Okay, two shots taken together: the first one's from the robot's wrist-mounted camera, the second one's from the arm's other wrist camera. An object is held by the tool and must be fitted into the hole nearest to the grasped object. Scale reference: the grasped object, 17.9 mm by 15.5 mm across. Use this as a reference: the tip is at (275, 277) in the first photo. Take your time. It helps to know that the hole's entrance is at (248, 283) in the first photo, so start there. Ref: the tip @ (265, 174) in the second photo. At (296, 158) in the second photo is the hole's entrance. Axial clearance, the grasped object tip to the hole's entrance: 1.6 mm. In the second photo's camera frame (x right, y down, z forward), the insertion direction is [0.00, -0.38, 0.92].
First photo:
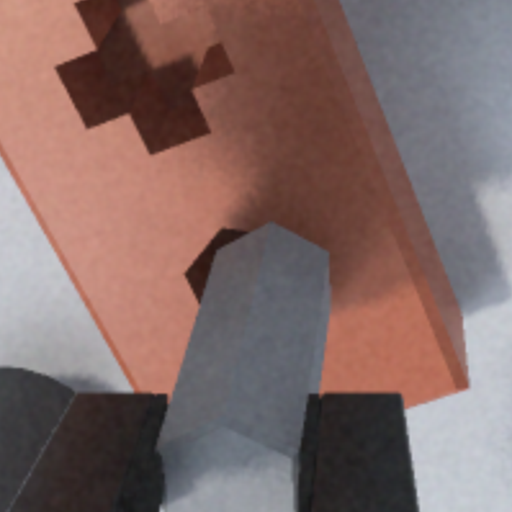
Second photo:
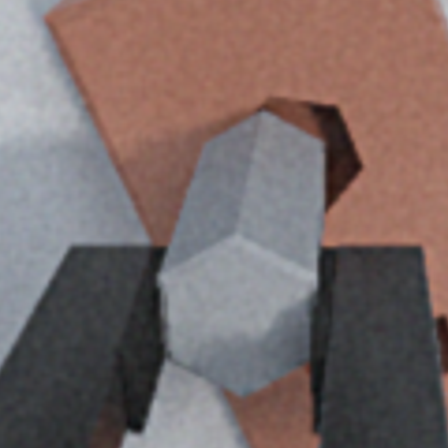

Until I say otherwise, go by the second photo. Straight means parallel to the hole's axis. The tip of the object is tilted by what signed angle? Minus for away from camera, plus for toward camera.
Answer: -2°

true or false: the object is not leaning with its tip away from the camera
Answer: false

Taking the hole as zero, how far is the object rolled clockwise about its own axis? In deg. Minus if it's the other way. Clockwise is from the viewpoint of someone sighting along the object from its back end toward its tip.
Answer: 21

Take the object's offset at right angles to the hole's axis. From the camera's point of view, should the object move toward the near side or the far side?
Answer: Toward the near side.

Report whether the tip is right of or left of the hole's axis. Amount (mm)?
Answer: 3.4 mm left

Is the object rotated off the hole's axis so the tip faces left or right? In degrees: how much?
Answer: 1° left
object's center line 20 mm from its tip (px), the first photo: (258, 351)
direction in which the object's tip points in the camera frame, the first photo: [0.03, -0.56, 0.83]
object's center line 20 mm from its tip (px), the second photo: (256, 224)
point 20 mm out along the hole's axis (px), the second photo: (285, 209)
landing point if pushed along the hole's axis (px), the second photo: (266, 170)
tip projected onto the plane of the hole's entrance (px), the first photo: (275, 272)

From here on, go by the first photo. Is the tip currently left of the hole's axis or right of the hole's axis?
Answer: right
